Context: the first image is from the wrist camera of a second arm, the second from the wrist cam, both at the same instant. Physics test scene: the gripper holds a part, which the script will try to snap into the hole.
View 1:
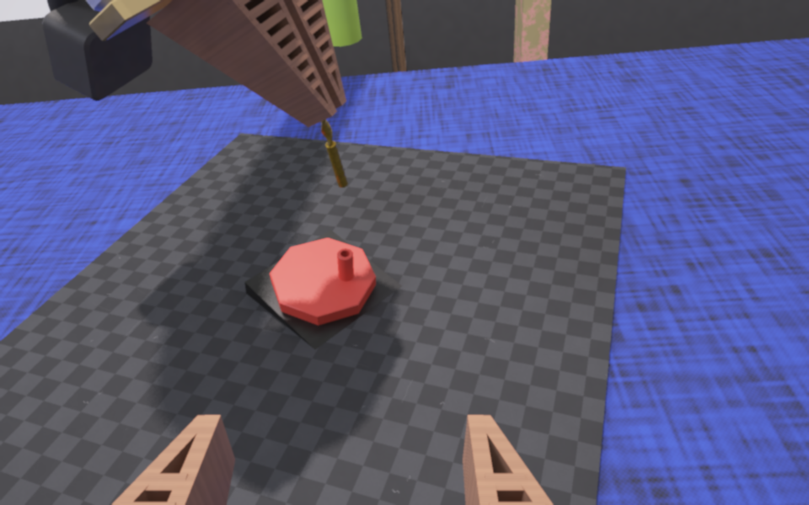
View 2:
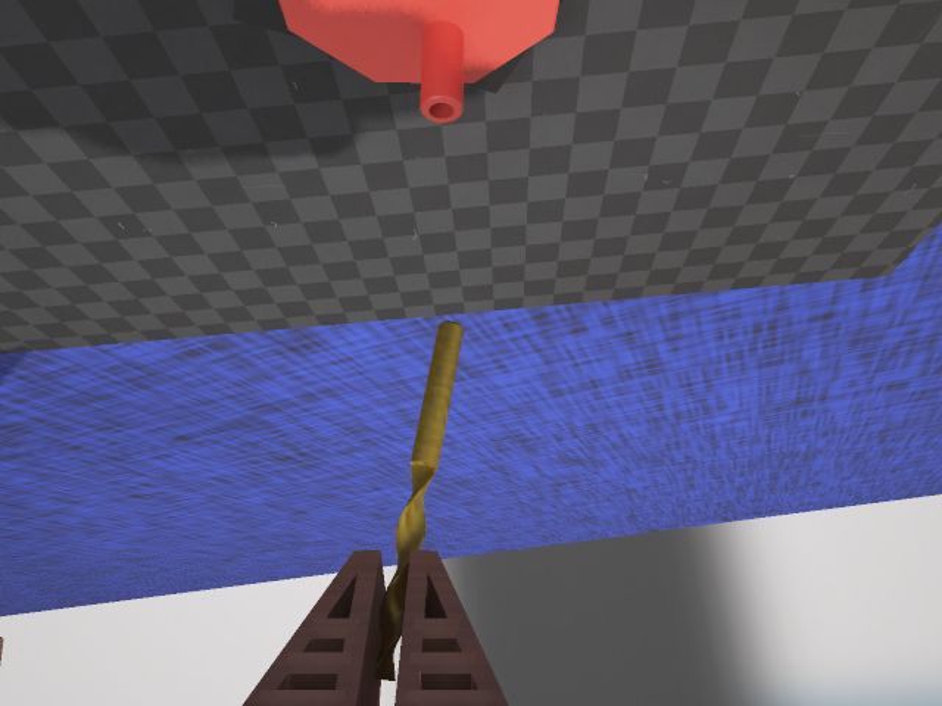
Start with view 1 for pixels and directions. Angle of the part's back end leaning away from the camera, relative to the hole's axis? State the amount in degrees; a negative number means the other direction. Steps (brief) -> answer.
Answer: If it were straight, the part would be seen about 51° from end-on
It's seen about 46° from end-on
Its back end leans 51 - 46 = 5° nearer to the camera, so its leading end points further from the camera
Answer: -5
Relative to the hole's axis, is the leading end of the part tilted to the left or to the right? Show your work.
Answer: Leading end at (343, 184)
30 mm back along its center line: (327, 134)
If it were straight, that would be at (340, 129)
The difference has a component of 13.1 px to the left
At about 2.41 px/mm, that's 13.1 / 2.41 = 5.4 mm
Its back end leans asin(5.4 / 30) = 10° that way, so its leading end points to the right
Answer: Right
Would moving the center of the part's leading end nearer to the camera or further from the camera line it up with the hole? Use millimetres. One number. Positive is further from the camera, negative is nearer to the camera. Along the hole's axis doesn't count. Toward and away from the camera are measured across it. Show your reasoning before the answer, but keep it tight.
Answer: View 1: leading end at (343, 184), hole at (345, 253)
View 2: leading end at (451, 325), hole at (441, 111)
Let g be the gap along the axis, d the offset away from view 1's camera, and s the offset to the right in view 1
s ≈ 0.8 mm
In view 1 it looks 31.4 mm out along the axis: 0.7 g + 0.72 d = 31.4
In view 2 it looks 34.6 mm out along the axis: 0.81 g - 0.3 d + 0.5 s = 34.6
Solving: g = 42.9 mm, d = 1.9 mm
Answer: -1.9
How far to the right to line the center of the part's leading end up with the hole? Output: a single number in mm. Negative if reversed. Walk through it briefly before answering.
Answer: Leading end at (343, 184), hole at (345, 253)
Gap along the axis ≈ 43.0 mm
Pushed straight in, it lands at (346, 250)
Its miss has a component of 1.5 px to the right
Scale that way ≈ 1.97 px/mm
Offset = 1.5 / 1.97 = 0.8 mm
Answer: -0.8
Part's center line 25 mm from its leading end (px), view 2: (423, 466)
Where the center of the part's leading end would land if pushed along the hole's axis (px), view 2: (453, 109)
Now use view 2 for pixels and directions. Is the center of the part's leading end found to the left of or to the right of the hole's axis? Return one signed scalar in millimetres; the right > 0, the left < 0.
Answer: 2.2
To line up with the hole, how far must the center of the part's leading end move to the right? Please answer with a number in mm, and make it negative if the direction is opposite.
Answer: -2.2
